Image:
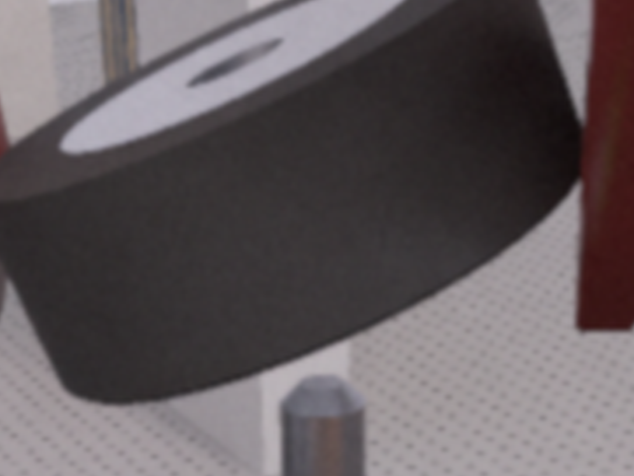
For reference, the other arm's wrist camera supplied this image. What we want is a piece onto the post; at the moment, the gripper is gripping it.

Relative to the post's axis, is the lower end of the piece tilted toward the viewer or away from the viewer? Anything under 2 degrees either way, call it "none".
none

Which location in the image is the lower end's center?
[320, 267]

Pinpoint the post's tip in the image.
[322, 382]

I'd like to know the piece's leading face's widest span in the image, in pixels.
575 px

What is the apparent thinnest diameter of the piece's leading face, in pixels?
142 px

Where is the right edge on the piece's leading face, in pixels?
[591, 151]

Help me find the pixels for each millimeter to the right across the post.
10.3

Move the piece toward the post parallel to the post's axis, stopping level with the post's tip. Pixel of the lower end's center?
[322, 382]

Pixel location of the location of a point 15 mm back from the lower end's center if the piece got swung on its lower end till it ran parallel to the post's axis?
[316, 101]
